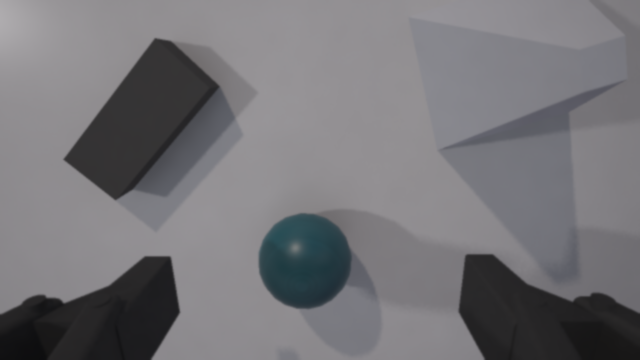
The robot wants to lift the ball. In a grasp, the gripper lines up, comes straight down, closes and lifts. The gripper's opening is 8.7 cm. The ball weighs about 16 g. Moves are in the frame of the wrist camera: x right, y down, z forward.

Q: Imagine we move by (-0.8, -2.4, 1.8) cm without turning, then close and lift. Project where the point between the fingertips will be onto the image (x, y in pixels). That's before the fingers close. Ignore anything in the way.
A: (296, 203)

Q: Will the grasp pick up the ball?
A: No.
